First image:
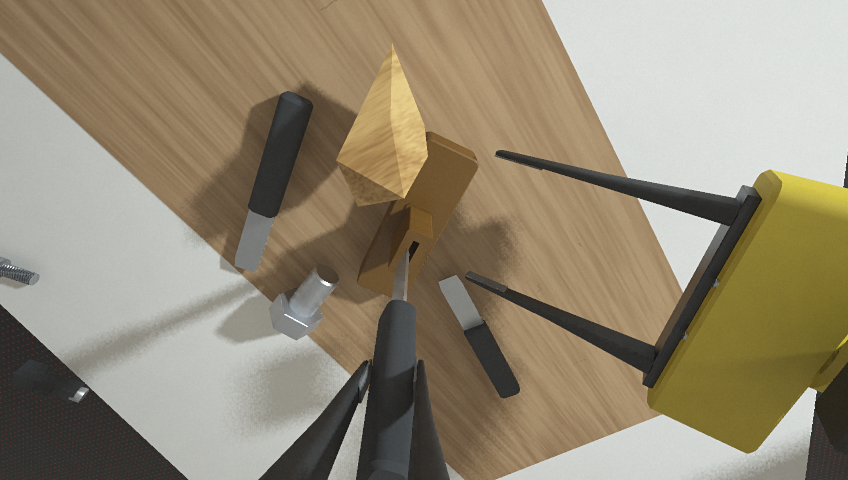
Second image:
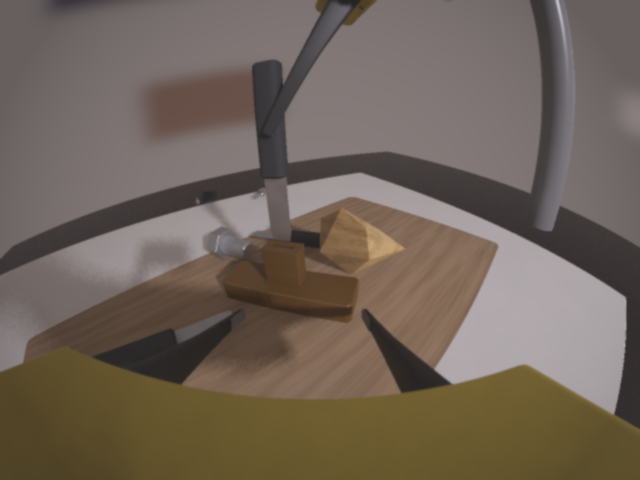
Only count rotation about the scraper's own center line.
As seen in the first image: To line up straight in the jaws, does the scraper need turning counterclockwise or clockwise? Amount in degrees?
Counterclockwise, 26.6°
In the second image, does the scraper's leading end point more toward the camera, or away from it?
Away
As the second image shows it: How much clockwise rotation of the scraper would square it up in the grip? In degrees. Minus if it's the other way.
-26.6
